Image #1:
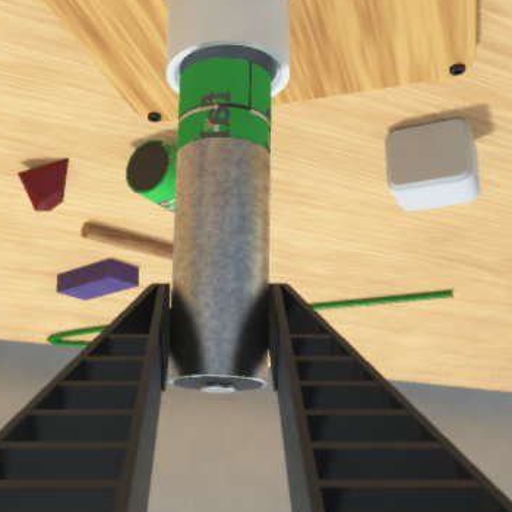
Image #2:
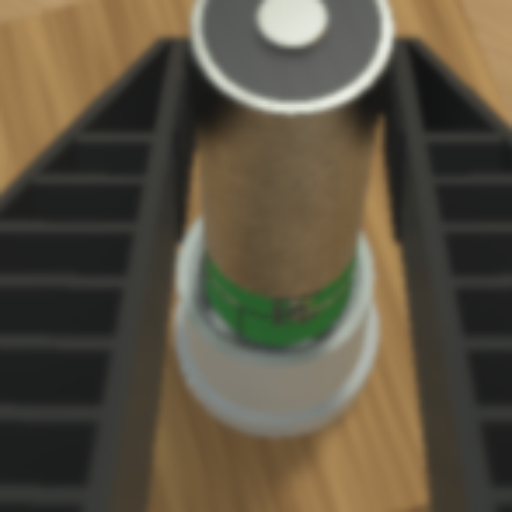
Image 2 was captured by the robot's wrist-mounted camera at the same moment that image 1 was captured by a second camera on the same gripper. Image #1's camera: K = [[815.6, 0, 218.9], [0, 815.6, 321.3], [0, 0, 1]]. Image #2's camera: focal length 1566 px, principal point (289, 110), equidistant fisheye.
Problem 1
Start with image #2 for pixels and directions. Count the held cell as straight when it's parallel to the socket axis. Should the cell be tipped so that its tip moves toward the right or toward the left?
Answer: Its tip should move toward the right.
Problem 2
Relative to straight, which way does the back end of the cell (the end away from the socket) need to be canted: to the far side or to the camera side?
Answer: Camera side
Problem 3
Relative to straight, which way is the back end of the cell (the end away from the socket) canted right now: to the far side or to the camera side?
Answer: Far side
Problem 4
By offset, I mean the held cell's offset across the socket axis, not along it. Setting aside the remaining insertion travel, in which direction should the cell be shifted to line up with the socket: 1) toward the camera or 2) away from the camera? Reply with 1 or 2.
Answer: 2
